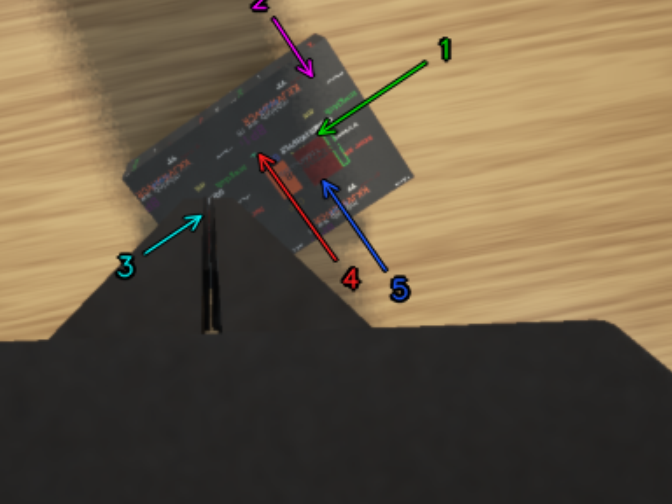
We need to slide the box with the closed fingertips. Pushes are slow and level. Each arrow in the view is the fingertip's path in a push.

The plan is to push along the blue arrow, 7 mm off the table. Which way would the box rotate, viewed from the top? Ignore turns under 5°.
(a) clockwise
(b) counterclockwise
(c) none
b
